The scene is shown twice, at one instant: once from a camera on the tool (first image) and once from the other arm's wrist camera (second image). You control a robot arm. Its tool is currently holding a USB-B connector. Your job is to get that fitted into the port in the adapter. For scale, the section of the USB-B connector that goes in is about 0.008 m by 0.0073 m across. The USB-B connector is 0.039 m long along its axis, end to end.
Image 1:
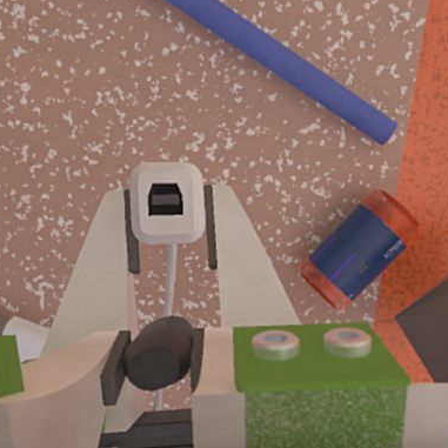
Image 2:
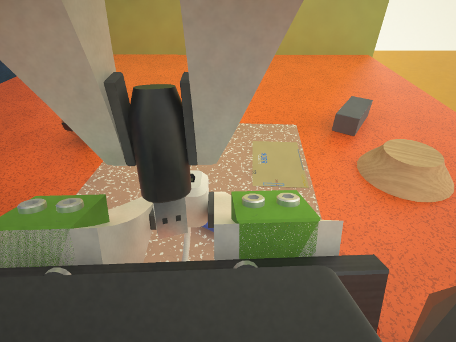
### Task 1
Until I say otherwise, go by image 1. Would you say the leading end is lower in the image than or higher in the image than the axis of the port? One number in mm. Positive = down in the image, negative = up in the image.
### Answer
31.8

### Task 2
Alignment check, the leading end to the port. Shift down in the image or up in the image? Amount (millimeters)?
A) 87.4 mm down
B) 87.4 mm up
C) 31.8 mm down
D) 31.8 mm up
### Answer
D

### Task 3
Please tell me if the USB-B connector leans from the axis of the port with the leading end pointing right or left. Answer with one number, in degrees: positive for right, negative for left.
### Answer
0

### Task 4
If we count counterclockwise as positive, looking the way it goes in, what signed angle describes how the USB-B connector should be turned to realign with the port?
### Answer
-20°

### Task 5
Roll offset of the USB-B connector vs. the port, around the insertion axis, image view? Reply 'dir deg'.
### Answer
ccw 20
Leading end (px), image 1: (171, 331)
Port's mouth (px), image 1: (165, 199)
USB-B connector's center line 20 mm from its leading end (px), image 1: (164, 347)
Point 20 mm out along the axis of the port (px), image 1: (156, 191)
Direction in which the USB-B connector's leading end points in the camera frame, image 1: [-0.06, -0.11, 0.99]
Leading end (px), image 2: (171, 228)
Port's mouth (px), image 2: (184, 177)
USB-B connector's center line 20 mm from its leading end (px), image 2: (163, 164)
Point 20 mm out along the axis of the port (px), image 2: (180, 128)
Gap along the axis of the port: 0.1 mm
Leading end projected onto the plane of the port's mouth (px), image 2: (171, 229)
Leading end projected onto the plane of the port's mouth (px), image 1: (171, 331)

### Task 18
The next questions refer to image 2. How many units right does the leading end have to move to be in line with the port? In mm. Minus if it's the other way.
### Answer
5.8
